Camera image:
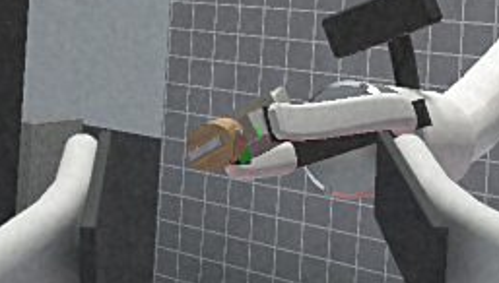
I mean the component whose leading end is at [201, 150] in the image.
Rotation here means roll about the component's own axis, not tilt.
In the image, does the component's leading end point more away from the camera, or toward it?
Toward
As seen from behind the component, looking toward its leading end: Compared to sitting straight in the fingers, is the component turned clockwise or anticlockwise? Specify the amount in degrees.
Clockwise, 8 deg
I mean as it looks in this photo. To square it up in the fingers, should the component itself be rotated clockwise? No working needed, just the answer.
Yes
